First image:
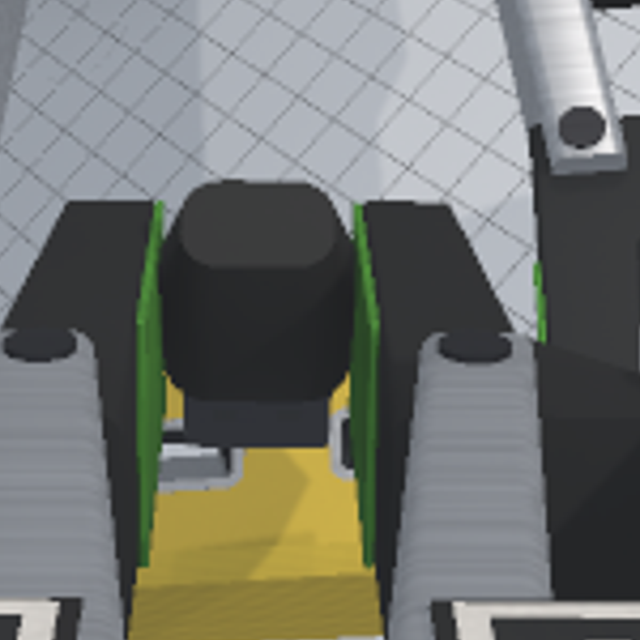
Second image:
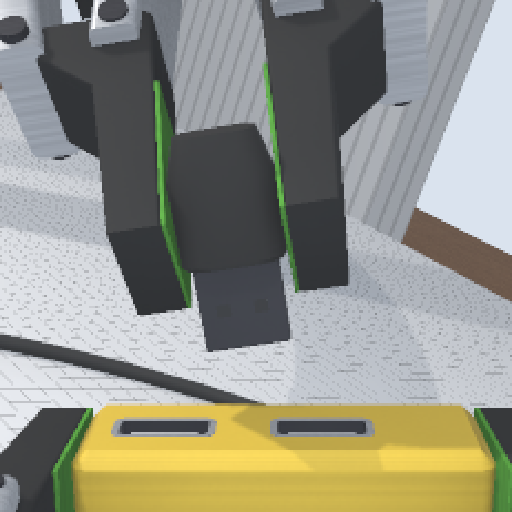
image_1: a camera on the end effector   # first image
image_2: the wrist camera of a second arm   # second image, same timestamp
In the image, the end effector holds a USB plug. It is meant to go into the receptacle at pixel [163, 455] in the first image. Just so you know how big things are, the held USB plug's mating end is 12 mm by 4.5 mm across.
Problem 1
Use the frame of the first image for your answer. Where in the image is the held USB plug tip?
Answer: (257, 424)
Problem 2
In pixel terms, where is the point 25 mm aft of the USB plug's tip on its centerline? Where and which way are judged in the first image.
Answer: (257, 258)
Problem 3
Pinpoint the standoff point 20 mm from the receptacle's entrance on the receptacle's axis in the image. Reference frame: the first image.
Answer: (118, 343)
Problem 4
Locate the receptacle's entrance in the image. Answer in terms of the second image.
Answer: (321, 427)
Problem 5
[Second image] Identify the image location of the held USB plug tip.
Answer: (249, 342)
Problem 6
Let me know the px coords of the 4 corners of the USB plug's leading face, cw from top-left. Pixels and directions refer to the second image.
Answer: (209, 343), (291, 331), (291, 340), (207, 353)
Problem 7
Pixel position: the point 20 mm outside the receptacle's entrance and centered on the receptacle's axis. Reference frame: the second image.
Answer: (323, 290)
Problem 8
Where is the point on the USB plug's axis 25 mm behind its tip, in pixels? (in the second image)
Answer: (219, 165)
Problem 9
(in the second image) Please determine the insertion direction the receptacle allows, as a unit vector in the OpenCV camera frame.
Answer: [0.00, 0.93, 0.36]
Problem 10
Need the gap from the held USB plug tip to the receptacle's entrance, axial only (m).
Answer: 0.012 m
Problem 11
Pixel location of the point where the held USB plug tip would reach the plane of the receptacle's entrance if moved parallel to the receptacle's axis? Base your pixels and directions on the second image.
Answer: (250, 417)
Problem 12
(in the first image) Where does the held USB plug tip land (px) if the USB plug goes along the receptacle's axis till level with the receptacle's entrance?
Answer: (276, 487)
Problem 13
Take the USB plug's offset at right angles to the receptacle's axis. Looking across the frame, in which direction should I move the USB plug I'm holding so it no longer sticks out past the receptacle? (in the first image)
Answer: To the left.
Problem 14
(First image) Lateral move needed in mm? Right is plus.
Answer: -9 mm
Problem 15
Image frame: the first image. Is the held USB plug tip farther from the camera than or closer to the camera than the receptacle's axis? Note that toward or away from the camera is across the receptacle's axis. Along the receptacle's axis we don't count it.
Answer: closer
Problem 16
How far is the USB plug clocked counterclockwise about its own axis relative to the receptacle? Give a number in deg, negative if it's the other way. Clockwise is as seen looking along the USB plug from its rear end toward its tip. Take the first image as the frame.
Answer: 0
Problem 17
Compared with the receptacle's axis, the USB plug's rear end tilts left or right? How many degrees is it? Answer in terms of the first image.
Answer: right, 9°
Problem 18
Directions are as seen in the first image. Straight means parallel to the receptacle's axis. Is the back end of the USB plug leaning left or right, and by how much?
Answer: Right, 9°
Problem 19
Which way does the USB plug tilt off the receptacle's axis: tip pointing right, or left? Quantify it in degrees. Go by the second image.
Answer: right, 9°
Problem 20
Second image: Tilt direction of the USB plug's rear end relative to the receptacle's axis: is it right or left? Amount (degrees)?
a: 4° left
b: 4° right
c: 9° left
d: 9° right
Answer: c
